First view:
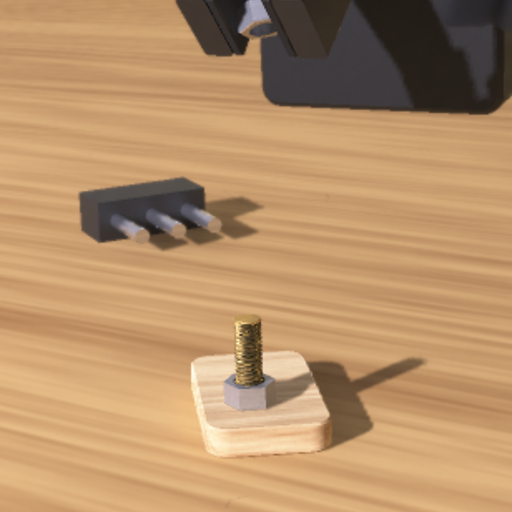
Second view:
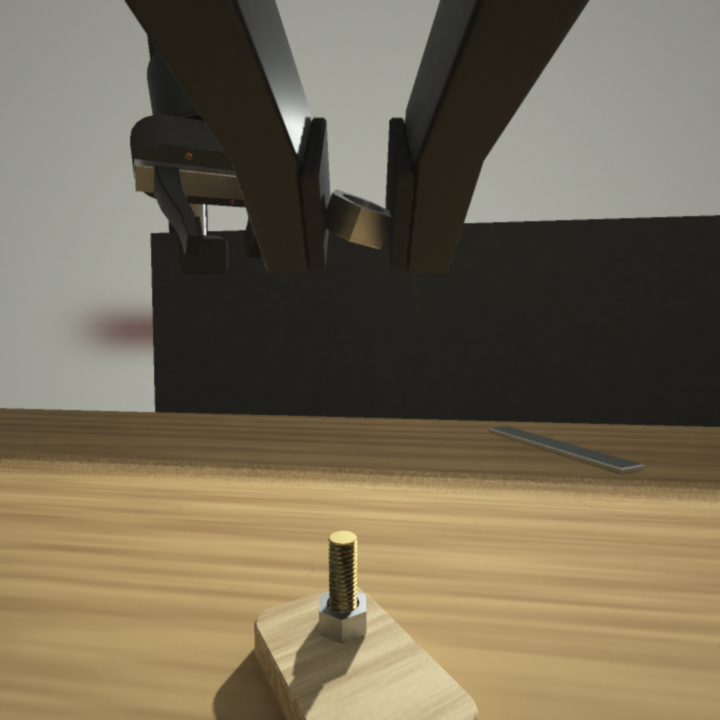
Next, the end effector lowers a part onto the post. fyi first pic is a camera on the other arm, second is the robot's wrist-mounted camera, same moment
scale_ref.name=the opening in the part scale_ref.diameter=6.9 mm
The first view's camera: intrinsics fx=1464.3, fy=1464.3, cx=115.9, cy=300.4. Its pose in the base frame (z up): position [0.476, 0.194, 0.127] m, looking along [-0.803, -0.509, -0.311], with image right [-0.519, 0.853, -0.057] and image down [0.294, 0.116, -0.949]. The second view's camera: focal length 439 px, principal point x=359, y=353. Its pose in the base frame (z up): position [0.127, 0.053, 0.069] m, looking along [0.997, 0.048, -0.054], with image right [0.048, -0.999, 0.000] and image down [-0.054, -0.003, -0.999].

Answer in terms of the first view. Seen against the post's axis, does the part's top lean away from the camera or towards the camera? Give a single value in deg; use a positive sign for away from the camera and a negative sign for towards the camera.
30

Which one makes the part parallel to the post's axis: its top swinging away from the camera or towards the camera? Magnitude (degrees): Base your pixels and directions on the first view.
30 degrees towards

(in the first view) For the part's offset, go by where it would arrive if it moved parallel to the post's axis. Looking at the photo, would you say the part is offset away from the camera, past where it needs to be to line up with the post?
Yes

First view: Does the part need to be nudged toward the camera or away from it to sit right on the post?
Toward it

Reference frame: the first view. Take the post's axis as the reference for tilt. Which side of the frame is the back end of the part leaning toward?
Left

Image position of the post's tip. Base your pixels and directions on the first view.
x=247, y=318

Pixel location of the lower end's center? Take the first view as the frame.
x=265, y=29

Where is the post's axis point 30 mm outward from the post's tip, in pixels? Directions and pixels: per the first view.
x=243, y=179

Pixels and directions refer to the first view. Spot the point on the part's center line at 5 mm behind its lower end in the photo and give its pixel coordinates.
x=260, y=7

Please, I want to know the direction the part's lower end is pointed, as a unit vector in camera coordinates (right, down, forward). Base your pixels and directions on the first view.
[0.18, 0.96, -0.22]

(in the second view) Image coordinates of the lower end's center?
x=352, y=234

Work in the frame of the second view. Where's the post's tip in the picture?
x=342, y=537

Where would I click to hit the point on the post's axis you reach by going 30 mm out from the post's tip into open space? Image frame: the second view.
x=342, y=392

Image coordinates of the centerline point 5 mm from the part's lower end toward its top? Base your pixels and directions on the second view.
x=363, y=203

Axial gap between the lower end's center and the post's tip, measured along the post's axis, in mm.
57.8 mm

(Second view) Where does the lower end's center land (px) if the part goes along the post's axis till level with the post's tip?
x=352, y=590

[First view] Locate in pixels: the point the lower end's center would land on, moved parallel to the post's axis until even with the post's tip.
x=271, y=291

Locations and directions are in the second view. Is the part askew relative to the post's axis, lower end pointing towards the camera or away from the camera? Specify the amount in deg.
25 degrees away

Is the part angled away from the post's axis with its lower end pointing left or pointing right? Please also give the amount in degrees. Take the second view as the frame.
20 degrees left

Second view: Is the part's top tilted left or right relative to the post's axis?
Right
